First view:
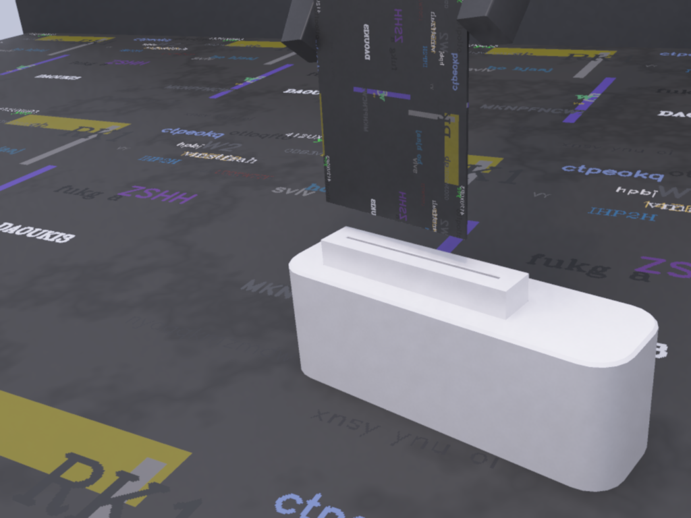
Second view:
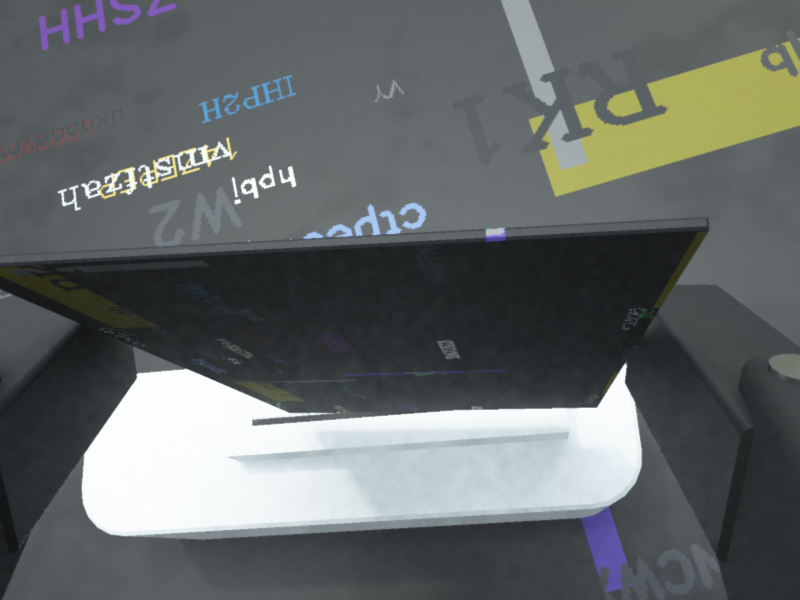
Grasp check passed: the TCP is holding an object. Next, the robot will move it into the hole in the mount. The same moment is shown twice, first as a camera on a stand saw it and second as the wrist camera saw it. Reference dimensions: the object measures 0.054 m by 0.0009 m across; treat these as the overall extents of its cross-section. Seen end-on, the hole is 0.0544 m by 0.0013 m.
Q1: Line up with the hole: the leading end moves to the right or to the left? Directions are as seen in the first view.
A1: Right

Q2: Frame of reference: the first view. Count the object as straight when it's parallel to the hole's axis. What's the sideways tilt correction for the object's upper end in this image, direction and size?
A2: Left, 1.6°

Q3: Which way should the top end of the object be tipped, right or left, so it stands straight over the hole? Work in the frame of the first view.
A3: It should be tipped left.

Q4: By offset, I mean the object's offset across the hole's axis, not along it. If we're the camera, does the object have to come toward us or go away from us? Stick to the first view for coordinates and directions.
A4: toward us

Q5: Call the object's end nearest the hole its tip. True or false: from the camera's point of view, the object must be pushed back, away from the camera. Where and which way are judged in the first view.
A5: False

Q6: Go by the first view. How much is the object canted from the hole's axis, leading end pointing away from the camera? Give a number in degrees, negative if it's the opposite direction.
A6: -2.1

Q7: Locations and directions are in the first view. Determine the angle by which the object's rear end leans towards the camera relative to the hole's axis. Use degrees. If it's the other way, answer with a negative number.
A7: -2.1

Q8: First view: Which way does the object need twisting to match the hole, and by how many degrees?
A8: Counterclockwise, 3.3°

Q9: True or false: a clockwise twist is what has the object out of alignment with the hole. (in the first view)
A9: True
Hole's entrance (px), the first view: (417, 255)
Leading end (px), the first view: (391, 219)
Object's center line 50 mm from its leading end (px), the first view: (386, 48)
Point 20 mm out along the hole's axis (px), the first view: (415, 191)
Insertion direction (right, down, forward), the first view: [0.08, 0.90, 0.43]
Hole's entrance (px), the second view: (389, 411)
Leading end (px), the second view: (439, 408)
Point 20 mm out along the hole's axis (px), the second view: (368, 390)
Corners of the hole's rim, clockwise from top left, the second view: (256, 418), (529, 397), (530, 404), (256, 425)
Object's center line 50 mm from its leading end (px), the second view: (390, 350)
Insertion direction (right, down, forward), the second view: [0.16, 0.30, 0.94]
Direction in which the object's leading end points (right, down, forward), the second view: [0.16, 0.26, 0.95]
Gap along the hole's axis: 8.8 mm
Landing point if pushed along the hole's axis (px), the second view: (444, 416)
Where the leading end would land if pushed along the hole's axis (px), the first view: (393, 246)
